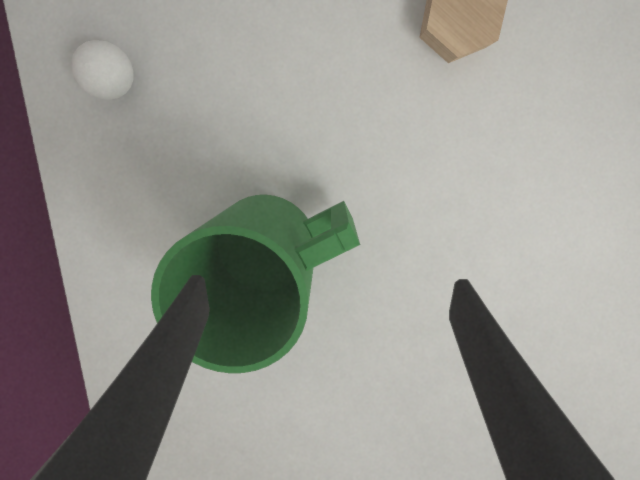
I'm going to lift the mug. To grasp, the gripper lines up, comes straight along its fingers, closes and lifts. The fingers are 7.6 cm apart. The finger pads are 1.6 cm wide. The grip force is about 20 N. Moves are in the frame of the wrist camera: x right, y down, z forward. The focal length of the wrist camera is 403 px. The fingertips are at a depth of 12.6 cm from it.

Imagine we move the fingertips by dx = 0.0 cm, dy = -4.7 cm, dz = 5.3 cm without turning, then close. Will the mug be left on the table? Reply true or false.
true

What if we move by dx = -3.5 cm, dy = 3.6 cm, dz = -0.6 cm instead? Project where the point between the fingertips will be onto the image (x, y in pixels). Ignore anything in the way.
[210, 419]

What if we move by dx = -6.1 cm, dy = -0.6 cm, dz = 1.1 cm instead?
[147, 273]

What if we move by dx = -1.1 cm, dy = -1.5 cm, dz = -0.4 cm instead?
[291, 247]

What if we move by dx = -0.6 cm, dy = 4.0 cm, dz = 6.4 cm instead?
[312, 361]
